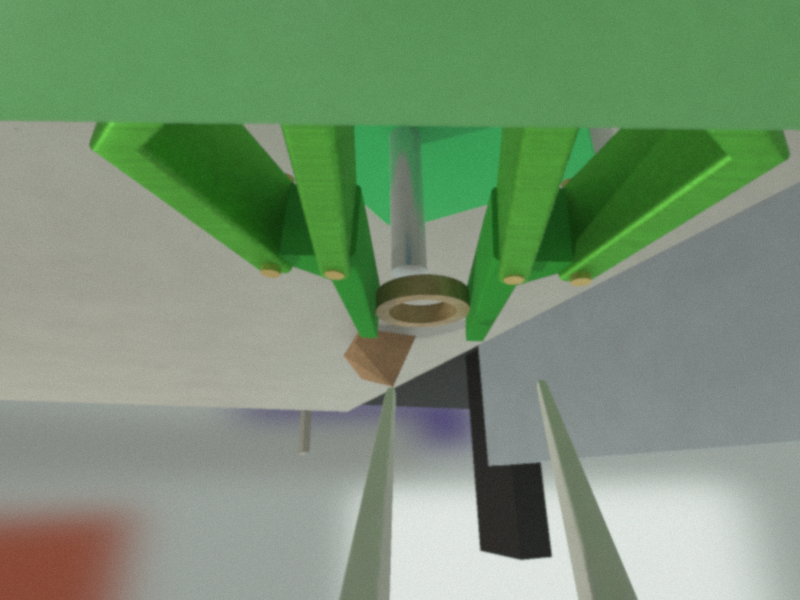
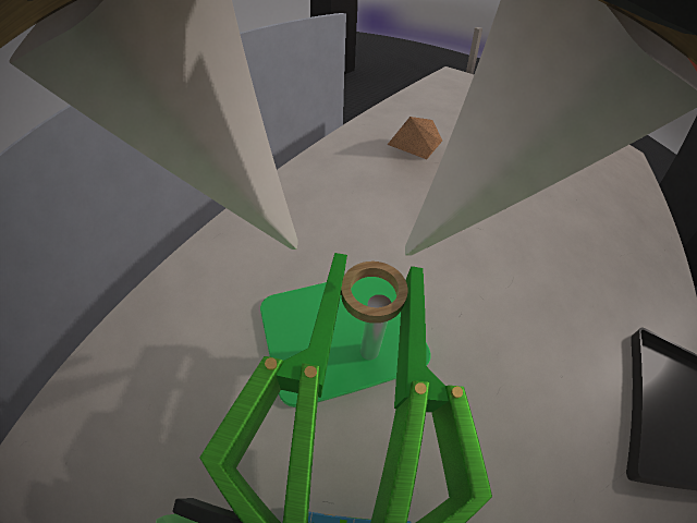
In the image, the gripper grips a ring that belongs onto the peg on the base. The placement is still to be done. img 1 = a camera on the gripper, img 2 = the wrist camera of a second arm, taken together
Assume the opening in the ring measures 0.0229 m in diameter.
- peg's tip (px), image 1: (409, 272)
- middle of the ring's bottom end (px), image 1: (422, 293)
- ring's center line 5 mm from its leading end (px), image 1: (422, 306)
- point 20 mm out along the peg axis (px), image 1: (411, 327)
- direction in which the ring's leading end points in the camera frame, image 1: [-0.01, -0.93, 0.37]
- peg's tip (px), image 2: (379, 304)
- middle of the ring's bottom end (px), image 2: (373, 295)
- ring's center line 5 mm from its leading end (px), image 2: (374, 289)
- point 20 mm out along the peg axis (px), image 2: (384, 281)
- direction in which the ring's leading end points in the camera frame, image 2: [-0.04, 0.64, 0.77]
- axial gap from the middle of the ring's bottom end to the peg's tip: 7.9 mm
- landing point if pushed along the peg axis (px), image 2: (371, 303)
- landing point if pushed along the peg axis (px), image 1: (421, 271)
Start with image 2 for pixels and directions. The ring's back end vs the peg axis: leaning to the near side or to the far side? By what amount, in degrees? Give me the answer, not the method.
0°
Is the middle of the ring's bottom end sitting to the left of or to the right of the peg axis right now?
left
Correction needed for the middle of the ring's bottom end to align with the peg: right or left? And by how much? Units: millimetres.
right, 4.1 mm
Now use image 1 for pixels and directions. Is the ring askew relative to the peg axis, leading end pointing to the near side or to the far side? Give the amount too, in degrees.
0°
